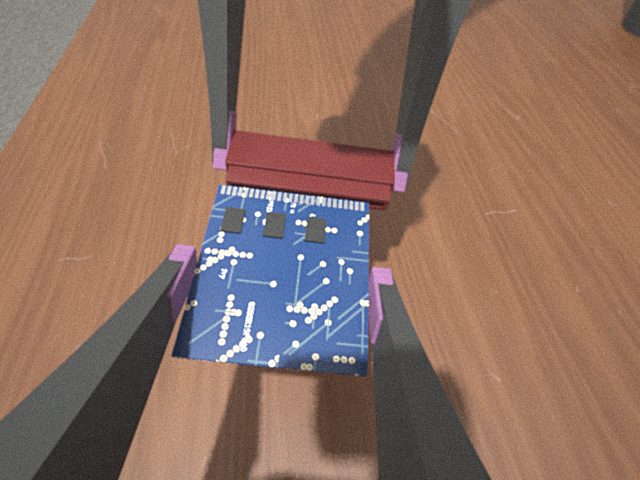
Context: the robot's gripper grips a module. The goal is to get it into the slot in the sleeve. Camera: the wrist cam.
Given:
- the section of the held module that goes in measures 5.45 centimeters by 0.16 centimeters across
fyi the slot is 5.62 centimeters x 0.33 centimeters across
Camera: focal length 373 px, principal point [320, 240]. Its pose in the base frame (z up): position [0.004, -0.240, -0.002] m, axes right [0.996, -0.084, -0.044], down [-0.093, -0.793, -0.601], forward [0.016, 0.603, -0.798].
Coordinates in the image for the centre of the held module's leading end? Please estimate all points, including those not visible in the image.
[294, 194]
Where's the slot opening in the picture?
[308, 196]
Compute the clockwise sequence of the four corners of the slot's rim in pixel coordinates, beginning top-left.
[230, 184], [384, 202], [382, 208], [231, 189]
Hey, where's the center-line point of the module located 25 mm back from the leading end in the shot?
[286, 254]
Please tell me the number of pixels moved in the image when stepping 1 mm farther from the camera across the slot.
1.7
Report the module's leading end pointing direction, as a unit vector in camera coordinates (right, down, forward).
[0.08, -0.85, 0.52]
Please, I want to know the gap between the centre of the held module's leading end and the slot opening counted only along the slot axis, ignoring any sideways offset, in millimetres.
0.9
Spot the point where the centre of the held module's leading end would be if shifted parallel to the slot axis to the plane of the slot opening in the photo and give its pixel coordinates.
[294, 192]
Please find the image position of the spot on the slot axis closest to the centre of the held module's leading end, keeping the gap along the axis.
[307, 198]
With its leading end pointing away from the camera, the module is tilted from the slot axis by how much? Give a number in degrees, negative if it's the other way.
0
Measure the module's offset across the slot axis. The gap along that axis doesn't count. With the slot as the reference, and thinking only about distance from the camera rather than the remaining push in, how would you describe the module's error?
Closer to the camera than the target
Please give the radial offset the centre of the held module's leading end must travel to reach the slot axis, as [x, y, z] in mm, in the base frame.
[4.6, -0.6, -1.8]
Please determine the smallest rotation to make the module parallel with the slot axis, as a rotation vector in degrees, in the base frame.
[0, 0, 0]
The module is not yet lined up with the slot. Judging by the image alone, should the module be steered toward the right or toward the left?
Toward the right
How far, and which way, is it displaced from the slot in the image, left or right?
4.9 mm left
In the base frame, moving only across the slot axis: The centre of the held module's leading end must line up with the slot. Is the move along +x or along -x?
+x
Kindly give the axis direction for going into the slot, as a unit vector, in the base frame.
[0.16, 0.98, 0.09]
